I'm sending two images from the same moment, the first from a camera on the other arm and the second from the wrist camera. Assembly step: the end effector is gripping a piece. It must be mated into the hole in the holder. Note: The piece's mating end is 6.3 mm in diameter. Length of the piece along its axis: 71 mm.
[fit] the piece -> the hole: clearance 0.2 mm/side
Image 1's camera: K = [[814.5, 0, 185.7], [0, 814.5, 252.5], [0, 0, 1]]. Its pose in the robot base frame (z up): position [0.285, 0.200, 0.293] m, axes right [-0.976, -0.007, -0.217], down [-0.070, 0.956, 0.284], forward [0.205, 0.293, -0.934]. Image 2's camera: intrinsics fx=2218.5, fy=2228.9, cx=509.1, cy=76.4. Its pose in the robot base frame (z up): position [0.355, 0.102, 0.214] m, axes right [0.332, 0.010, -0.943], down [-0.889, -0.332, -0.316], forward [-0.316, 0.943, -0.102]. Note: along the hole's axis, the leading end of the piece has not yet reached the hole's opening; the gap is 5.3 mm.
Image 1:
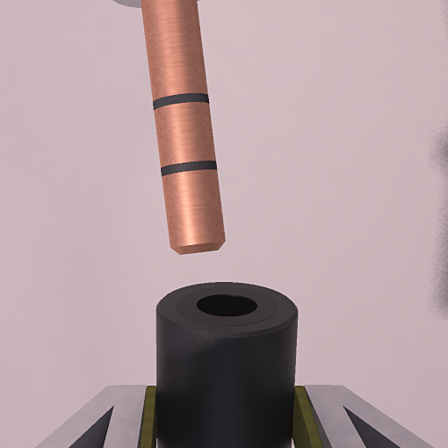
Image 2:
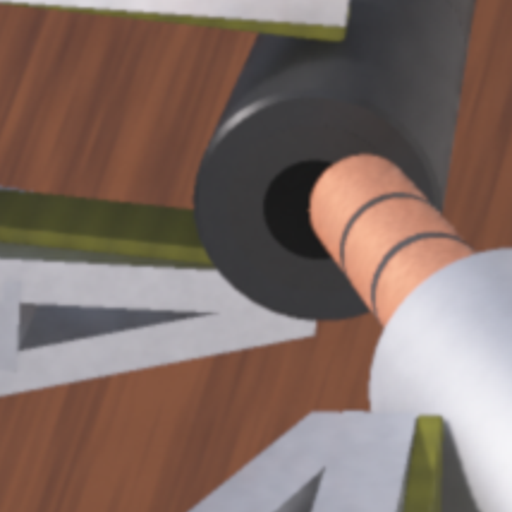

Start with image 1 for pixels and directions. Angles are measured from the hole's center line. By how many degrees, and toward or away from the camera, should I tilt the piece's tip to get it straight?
18 degrees, away from the camera.
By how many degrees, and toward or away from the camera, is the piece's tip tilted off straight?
18 degrees, toward the camera.
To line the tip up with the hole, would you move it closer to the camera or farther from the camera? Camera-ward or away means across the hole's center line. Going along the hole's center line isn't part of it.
closer
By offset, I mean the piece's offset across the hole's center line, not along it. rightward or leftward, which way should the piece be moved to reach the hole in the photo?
rightward
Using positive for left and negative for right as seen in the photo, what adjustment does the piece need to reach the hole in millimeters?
-3.2 mm
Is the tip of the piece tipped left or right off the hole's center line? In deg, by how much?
8° right
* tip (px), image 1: (198, 252)
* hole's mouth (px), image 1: (226, 305)
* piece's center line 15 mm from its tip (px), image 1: (183, 121)
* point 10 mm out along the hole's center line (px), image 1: (228, 219)
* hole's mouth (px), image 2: (316, 209)
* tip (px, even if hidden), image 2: (358, 201)
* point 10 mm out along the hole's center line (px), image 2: (297, 274)
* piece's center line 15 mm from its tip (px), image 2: (421, 279)
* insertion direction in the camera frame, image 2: [0.03, -0.32, 0.95]
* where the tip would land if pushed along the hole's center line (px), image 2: (366, 169)
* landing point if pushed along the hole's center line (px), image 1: (198, 296)
